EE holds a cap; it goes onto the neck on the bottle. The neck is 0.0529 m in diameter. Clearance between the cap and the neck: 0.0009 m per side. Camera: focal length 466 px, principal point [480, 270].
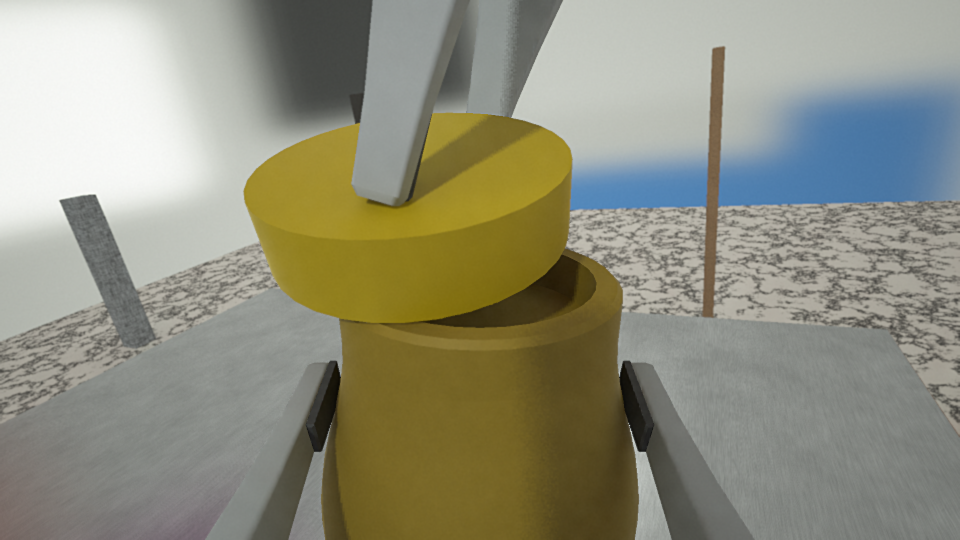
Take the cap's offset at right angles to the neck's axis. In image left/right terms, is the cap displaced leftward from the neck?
Yes
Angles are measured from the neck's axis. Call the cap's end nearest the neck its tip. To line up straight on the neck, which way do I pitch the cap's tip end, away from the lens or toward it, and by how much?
Toward the lens, 14°
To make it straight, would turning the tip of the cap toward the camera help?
Yes
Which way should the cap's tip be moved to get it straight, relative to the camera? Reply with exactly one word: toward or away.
toward
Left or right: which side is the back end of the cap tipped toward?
Left
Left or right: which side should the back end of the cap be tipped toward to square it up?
Right
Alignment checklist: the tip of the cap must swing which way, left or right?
left
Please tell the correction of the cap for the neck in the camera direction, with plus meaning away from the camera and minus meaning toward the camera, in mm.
-7.5 mm
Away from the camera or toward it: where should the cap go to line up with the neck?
Toward it
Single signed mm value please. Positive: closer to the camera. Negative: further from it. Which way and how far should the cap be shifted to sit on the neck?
7.5
